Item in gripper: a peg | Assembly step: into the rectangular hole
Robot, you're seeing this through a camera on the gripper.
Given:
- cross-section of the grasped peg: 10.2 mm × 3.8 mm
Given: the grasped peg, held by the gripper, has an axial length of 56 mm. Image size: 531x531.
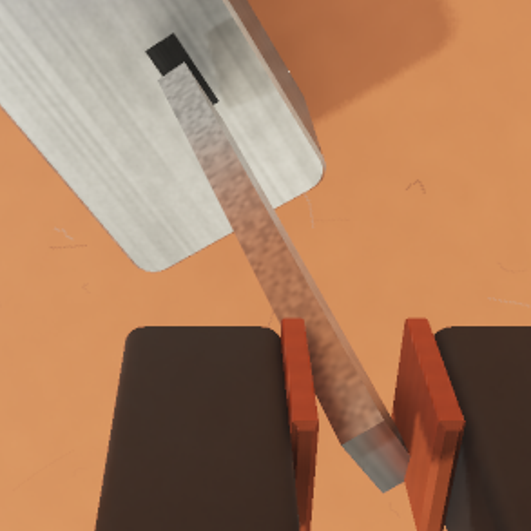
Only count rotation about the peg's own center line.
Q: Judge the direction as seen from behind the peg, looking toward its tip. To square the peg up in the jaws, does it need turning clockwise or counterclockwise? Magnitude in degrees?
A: clockwise, 29°
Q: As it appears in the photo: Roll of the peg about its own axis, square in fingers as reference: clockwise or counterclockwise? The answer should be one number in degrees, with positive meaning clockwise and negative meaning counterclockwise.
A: -29
